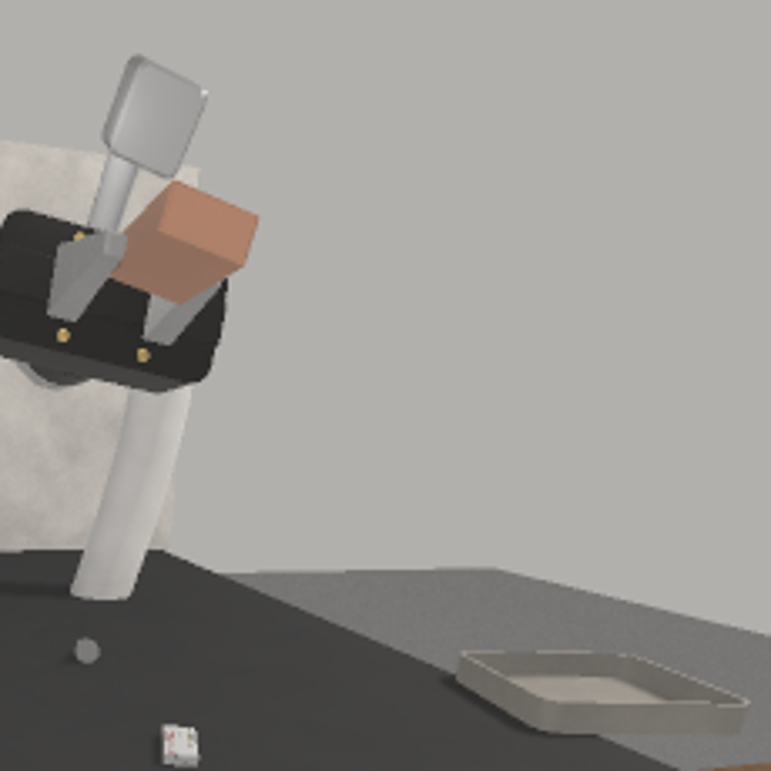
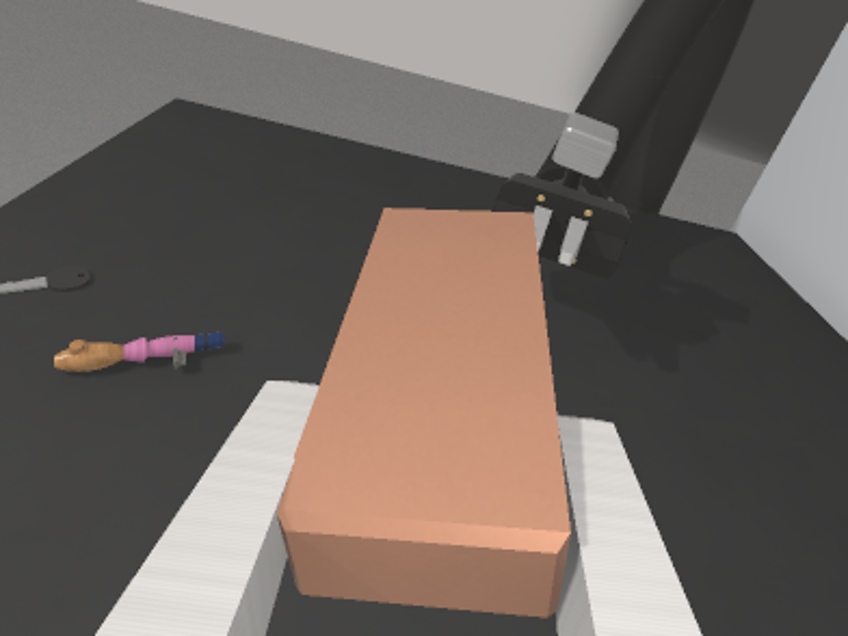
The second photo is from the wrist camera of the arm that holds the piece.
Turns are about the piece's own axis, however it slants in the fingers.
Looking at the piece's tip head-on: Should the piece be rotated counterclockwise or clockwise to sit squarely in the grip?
counterclockwise
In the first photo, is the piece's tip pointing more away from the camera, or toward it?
toward
